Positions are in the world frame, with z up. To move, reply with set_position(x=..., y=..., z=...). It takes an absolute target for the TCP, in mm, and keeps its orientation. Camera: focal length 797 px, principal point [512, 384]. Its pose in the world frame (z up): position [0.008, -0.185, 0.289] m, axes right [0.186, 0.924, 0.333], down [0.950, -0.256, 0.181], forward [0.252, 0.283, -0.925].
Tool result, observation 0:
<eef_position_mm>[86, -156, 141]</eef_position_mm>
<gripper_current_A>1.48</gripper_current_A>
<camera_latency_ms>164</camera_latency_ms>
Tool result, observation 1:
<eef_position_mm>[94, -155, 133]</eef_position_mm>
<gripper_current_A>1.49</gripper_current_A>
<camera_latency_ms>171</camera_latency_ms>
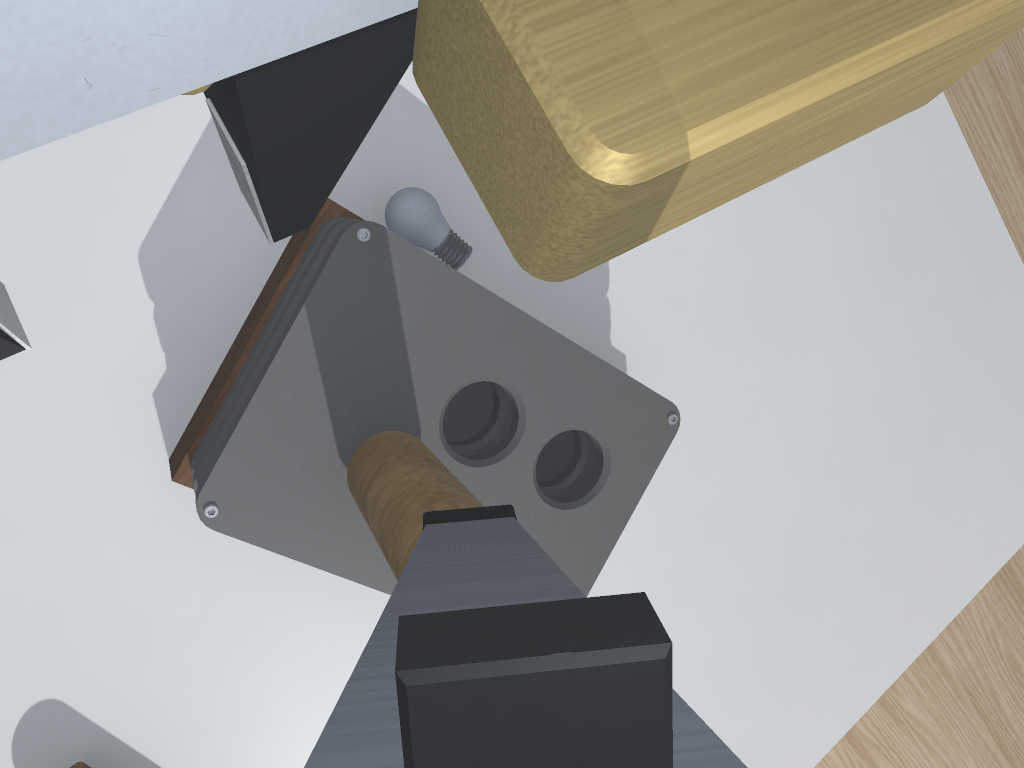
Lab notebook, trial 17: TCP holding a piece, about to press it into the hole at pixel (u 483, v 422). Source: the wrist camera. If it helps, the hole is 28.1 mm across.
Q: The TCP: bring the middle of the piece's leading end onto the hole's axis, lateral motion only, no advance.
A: set_position(x=90, y=-119, z=131)
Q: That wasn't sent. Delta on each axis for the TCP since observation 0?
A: [8, 1, -8]
